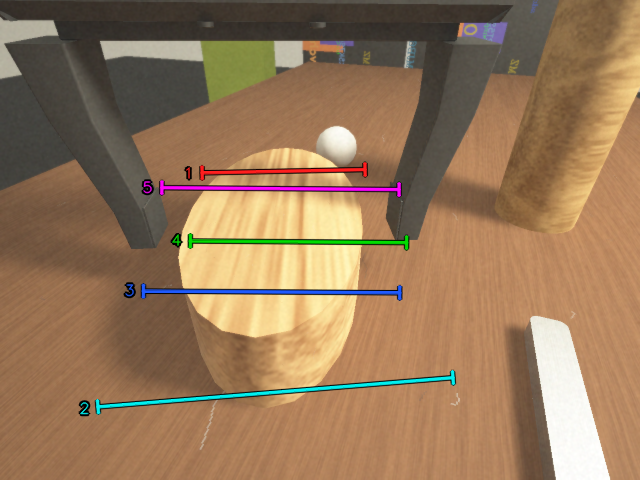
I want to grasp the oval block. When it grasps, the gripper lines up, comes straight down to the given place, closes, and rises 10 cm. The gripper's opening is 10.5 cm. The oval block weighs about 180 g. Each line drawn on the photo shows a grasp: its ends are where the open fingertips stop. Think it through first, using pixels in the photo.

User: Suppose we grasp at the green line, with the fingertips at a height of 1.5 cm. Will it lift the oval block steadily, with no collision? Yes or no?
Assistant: Open fingertips: (190, 241) and (406, 242)
Way in: clear.
The fingers overlap it by 2.0 cm from their tips.
Width at the pads: 7.5 cm
Once gripped, the pads press on it head-on.
Weight: about 180 g
Center of mass: (279, 239), 0.2 cm horizontally from the middle of where it's gripped
The pads can hold that.
Answer: Yes
